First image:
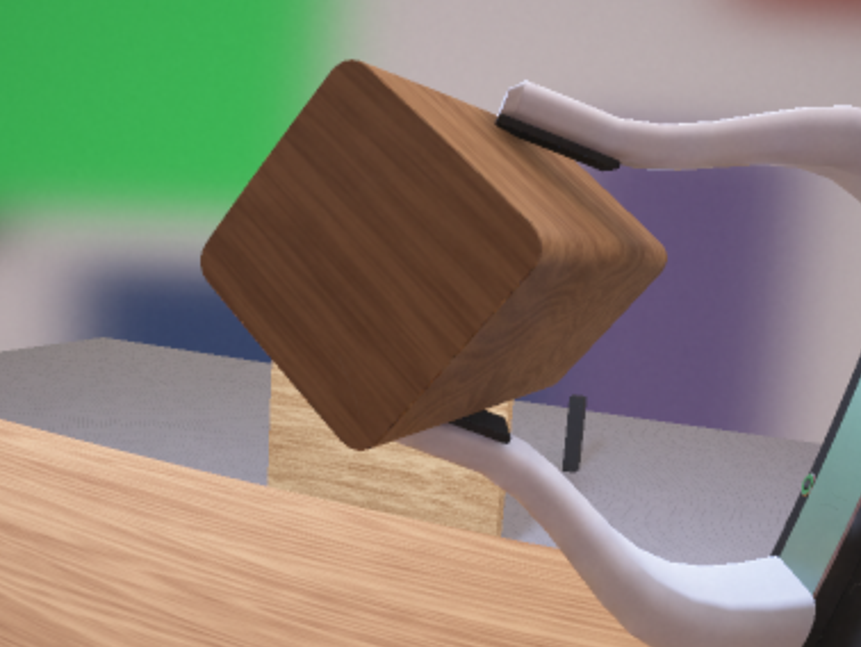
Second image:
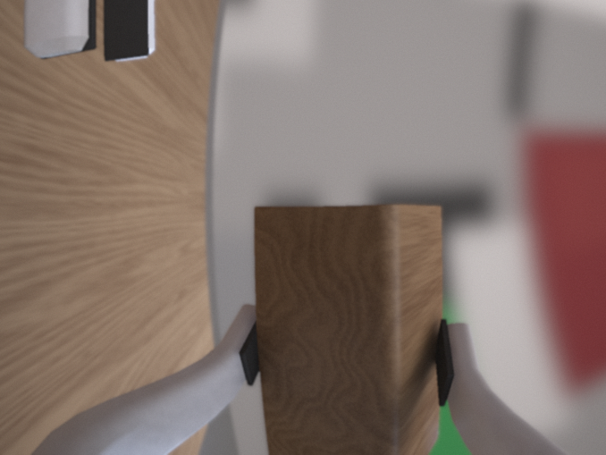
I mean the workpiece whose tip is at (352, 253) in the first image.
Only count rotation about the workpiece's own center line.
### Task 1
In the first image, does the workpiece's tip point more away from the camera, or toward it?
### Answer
toward
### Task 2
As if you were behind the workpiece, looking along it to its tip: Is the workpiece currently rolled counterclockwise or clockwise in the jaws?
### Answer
counterclockwise
